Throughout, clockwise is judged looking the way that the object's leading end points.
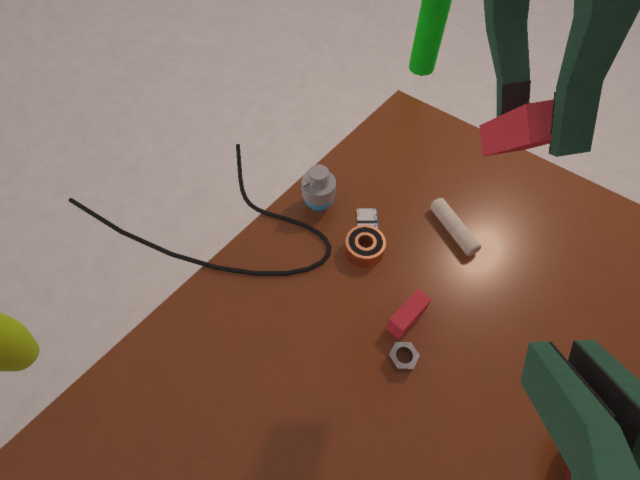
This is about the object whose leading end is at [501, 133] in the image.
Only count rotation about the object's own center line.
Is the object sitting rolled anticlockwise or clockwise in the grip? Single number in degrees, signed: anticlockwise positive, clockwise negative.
-19
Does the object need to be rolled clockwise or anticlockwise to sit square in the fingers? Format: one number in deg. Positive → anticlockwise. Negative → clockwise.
19
